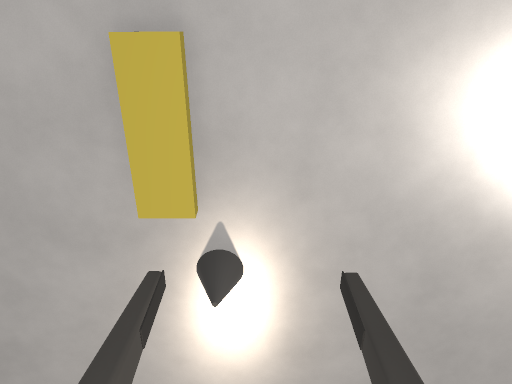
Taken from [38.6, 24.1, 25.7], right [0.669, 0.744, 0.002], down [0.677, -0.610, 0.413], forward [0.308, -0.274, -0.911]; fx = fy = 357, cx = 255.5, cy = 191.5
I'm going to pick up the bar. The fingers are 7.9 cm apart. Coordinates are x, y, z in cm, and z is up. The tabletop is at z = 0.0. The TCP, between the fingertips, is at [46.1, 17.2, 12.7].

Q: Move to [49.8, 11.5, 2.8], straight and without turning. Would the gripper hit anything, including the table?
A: No
